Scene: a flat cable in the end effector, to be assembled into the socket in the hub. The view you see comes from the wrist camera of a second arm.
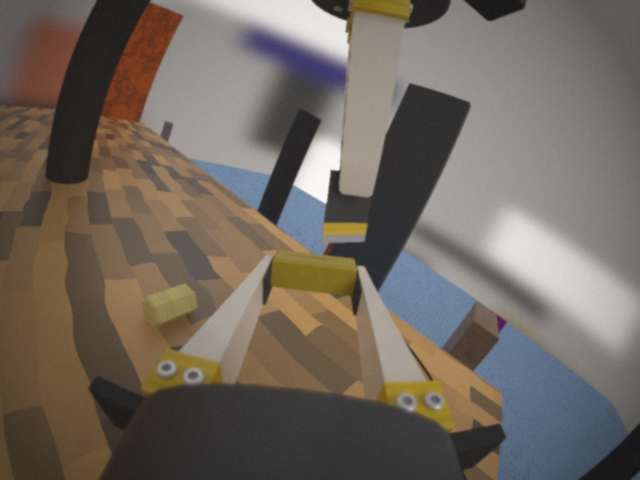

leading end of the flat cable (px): [343, 242]
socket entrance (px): [312, 257]
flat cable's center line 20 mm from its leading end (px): [349, 203]
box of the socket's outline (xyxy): [288, 254, 337, 260]
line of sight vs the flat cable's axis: 72°
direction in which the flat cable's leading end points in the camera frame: [-0.11, 0.94, 0.33]
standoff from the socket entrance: 1.04 cm
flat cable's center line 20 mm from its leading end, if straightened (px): [349, 203]
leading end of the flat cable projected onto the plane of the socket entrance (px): [340, 261]
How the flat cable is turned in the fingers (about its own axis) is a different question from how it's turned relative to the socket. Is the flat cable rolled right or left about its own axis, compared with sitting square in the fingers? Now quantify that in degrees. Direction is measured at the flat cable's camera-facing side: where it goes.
right, 25°
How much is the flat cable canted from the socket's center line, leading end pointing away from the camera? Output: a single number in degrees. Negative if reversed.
0
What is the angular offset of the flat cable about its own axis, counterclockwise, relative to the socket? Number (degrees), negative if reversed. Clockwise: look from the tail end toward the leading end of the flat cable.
+25
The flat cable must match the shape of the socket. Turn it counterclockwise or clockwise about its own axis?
clockwise
